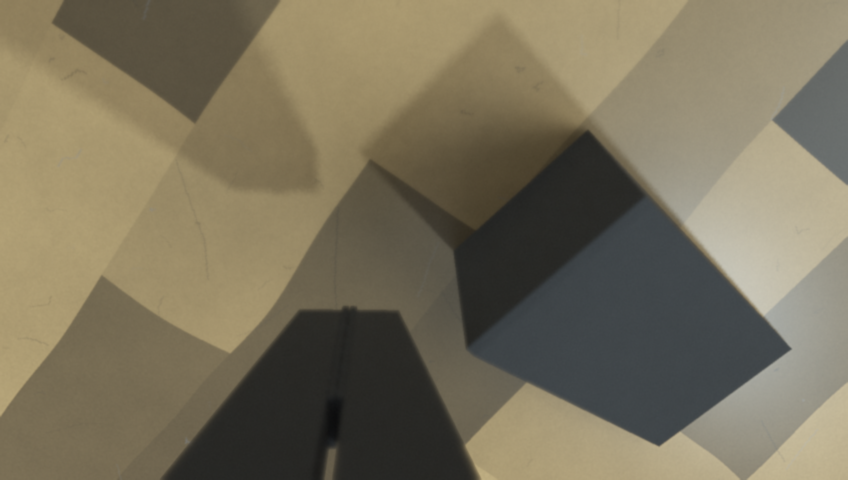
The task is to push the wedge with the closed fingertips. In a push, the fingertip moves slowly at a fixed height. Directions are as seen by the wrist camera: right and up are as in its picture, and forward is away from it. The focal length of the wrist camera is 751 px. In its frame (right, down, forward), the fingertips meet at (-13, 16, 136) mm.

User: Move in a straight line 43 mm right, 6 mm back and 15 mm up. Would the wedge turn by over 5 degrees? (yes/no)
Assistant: yes

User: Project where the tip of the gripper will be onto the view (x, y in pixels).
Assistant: (592, 245)

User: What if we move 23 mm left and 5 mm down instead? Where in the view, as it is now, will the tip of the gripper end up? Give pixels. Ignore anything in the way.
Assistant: (223, 354)

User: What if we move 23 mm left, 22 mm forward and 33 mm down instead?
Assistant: (254, 470)

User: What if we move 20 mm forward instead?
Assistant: (359, 316)

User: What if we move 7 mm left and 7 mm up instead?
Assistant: (310, 290)
